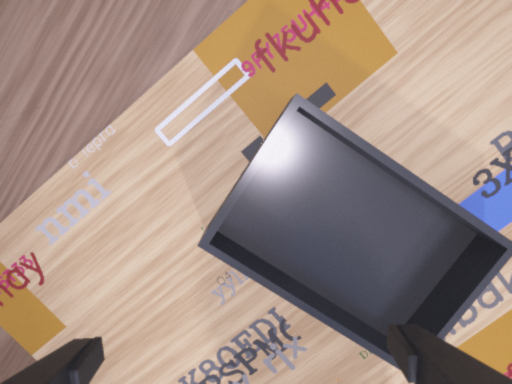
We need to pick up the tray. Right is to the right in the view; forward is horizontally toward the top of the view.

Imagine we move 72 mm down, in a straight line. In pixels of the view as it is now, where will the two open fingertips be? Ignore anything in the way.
[164, 259] and [333, 251]

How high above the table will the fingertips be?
16 mm

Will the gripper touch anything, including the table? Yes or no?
No
